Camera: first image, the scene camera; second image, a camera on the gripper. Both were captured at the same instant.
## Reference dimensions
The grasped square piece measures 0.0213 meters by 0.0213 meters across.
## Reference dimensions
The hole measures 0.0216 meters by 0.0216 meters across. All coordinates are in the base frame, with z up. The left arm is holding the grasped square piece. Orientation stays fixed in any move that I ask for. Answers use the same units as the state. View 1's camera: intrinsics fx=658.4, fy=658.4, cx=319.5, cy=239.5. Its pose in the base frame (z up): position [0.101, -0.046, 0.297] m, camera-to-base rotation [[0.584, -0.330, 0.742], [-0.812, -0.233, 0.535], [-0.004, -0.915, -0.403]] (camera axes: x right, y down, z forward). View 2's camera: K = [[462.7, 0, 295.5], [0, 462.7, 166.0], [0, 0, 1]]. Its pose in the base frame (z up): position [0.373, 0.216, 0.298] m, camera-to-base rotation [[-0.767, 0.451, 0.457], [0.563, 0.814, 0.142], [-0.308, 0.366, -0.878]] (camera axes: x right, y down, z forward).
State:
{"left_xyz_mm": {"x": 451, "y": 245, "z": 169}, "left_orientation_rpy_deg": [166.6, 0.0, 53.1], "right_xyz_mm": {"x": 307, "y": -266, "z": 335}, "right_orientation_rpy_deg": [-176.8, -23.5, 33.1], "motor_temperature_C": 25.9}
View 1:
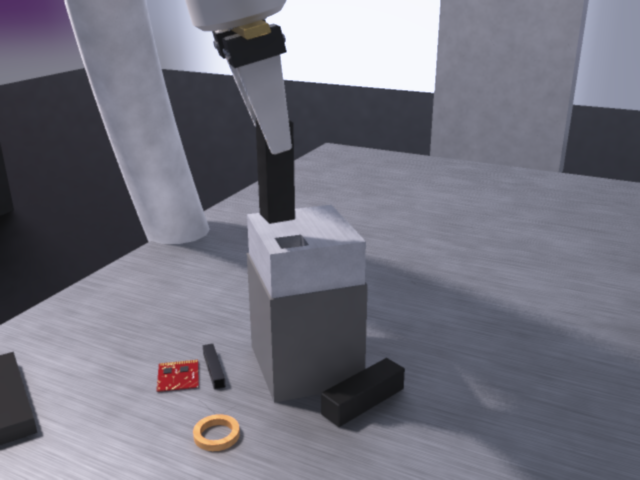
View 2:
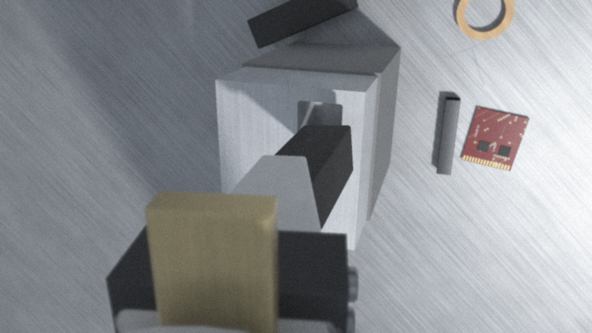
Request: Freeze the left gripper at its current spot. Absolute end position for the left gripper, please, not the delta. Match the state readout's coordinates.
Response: {"x": 451, "y": 245, "z": 169}
